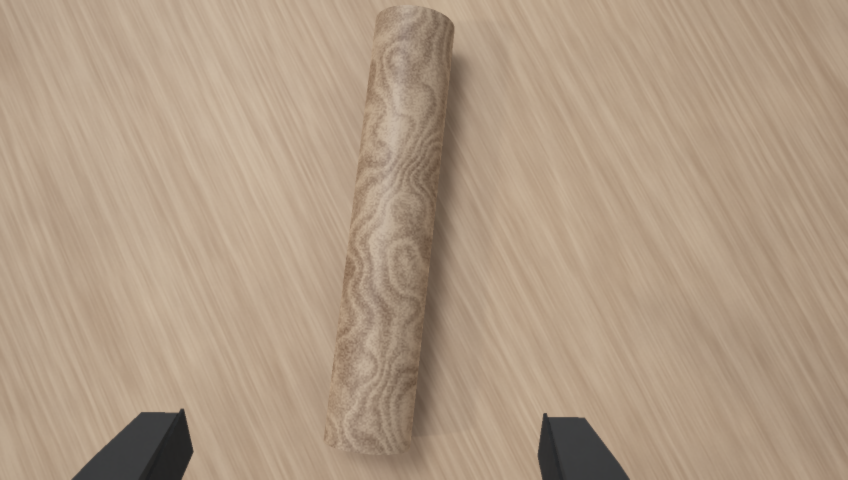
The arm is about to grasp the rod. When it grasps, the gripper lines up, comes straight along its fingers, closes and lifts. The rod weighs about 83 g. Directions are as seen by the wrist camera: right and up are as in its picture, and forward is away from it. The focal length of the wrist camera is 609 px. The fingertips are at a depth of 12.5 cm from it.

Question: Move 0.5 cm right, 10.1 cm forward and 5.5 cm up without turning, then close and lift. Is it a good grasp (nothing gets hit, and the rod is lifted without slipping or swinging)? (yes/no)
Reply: no

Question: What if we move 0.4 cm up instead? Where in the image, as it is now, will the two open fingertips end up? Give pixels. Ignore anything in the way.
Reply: (189, 410) and (540, 414)
